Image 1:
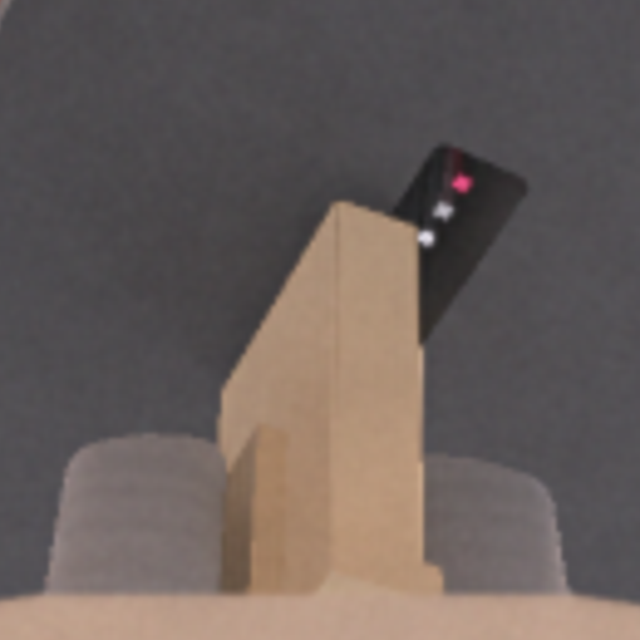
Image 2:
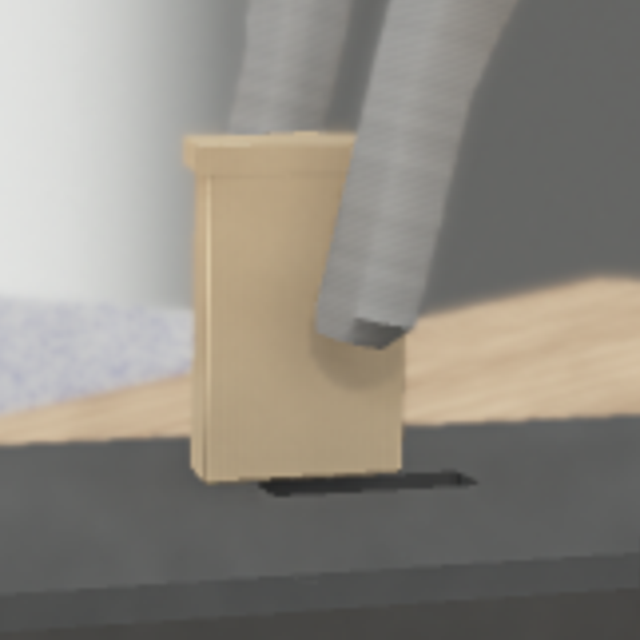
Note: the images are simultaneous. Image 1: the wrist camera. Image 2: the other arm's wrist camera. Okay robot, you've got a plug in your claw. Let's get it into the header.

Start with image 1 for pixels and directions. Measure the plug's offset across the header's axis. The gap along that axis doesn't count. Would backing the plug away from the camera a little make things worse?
Yes
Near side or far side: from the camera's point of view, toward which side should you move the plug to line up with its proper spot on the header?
Near side
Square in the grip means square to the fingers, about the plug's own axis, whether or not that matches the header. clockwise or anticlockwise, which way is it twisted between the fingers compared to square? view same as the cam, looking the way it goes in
clockwise
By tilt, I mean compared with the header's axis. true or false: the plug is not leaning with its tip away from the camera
true
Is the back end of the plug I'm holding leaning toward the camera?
No.
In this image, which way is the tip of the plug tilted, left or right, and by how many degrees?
Left, 6 degrees
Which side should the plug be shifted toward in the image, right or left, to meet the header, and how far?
Right, 4.6 mm
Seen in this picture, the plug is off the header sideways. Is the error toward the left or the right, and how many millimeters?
Toward the left, 4.6 mm
